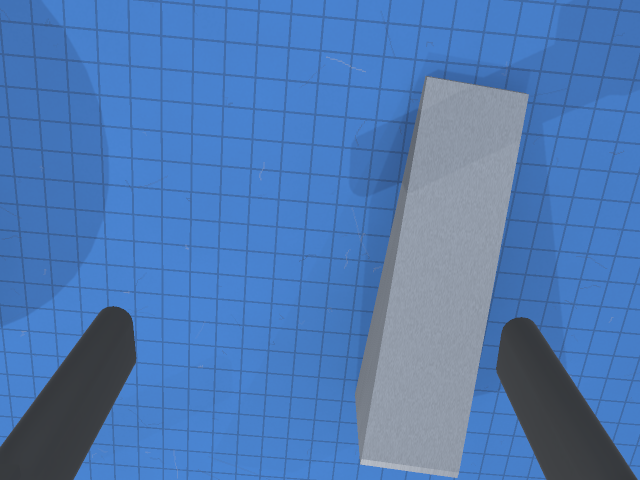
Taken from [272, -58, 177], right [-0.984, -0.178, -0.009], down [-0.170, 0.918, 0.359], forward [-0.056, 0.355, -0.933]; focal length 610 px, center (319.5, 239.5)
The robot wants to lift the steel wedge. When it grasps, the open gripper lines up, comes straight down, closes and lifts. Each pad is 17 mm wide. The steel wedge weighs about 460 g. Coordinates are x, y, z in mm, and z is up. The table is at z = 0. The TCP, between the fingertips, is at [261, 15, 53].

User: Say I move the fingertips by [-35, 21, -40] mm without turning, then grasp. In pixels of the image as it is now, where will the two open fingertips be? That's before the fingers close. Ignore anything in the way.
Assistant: [283, 350] and [556, 357]

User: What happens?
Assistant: It's held firmly, and lifts cleanly.

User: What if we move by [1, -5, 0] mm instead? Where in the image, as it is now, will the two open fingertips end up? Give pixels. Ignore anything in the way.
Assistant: [131, 318] and [499, 328]
